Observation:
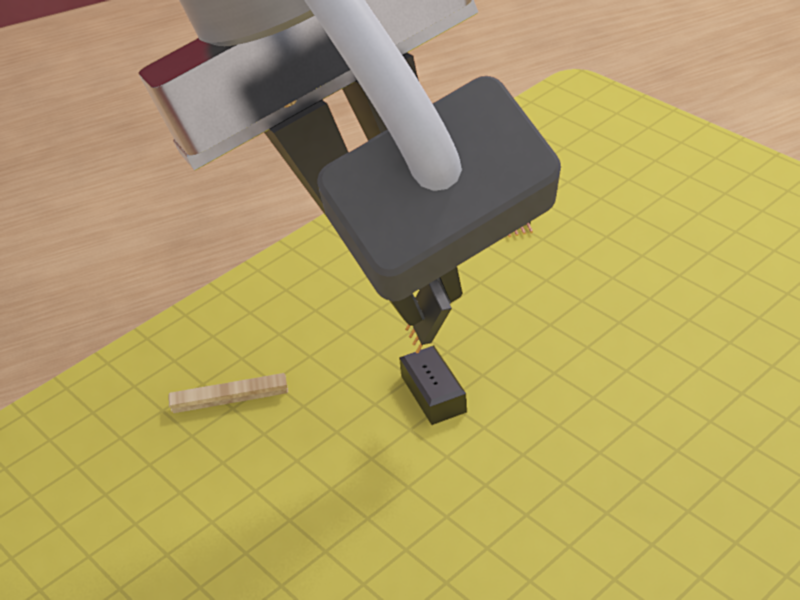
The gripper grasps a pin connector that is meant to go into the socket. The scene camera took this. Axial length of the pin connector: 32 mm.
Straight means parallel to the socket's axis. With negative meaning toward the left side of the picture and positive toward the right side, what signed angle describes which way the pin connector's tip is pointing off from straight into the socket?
-21°
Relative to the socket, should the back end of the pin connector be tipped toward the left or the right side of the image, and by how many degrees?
Toward the left side, 21 degrees
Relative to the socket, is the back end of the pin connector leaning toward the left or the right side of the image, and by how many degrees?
Toward the right side, 21 degrees
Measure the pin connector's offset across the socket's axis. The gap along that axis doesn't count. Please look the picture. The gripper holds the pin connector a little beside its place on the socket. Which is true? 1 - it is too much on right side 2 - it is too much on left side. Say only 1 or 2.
2
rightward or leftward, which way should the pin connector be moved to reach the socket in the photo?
rightward
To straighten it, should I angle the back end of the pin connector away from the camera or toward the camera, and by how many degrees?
Away from the camera, 13 degrees
